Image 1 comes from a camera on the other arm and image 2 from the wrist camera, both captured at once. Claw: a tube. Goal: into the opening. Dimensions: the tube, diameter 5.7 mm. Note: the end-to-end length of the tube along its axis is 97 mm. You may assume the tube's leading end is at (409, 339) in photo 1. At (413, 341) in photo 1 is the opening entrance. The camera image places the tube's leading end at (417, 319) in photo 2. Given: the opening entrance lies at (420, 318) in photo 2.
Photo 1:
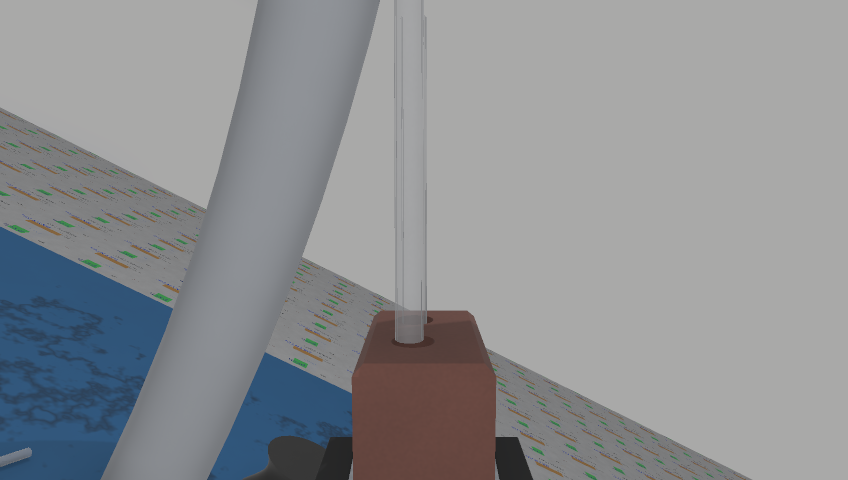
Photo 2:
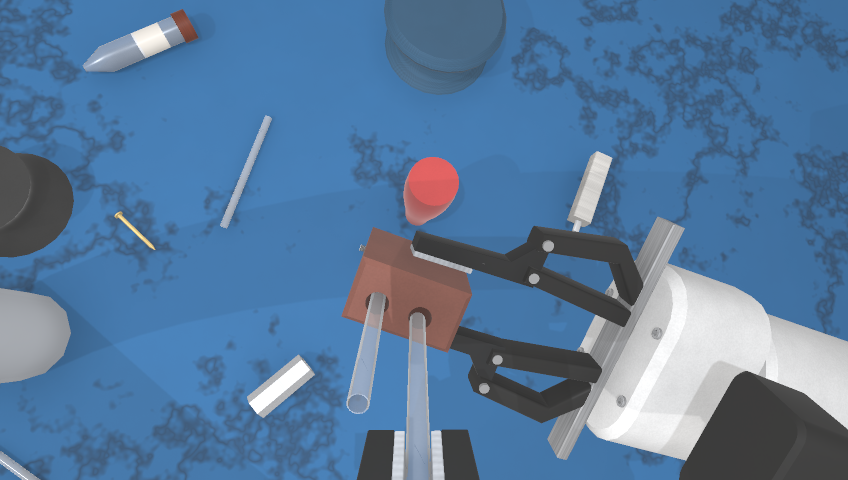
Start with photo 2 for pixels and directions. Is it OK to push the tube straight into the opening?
Yes. It's lined up and straight, so guide it straight in.
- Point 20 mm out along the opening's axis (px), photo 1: (412, 241)
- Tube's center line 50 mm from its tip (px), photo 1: (409, 84)
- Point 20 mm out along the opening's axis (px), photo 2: (420, 341)
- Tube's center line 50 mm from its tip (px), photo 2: (417, 390)
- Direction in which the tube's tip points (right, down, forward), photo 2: [-0.01, -0.25, 0.97]
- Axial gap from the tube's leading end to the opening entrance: 0.2 mm
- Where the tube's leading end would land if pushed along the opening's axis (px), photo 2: (417, 319)
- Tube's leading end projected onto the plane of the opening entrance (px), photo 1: (409, 340)
